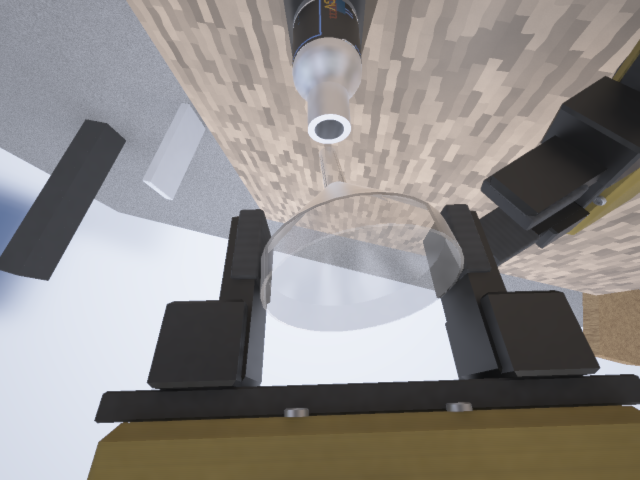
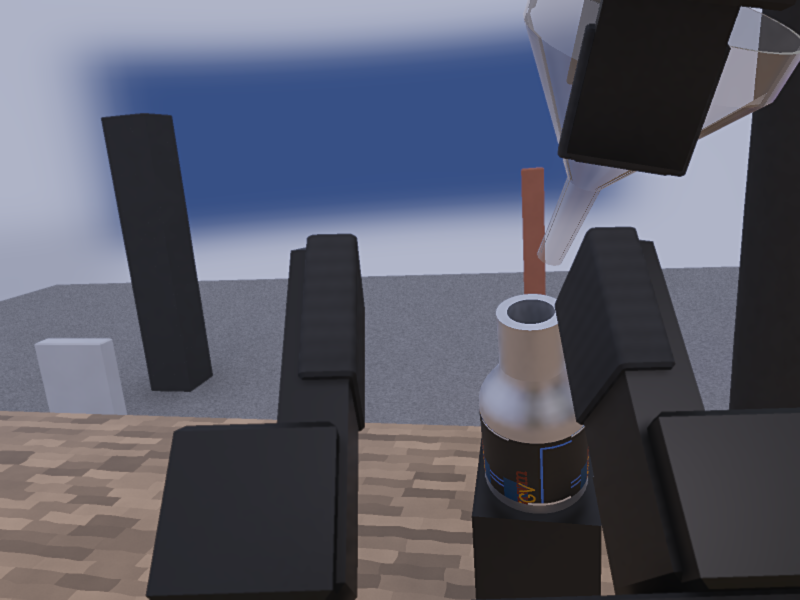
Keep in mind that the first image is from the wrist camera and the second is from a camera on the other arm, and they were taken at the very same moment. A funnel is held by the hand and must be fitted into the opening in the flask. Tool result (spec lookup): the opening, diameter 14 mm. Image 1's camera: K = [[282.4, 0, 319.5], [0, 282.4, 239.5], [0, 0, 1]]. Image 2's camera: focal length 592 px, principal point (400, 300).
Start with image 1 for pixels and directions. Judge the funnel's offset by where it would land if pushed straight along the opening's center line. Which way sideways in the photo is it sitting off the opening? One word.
left
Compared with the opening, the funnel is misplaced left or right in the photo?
Left
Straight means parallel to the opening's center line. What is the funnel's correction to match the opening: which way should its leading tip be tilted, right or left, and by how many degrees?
Right, 7 degrees
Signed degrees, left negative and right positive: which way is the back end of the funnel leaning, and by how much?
+7°
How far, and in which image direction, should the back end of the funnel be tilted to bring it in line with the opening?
7° to the left
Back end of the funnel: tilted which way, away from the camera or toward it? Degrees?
Toward the camera, 21°
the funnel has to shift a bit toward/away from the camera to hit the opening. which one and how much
away, 5.6 mm
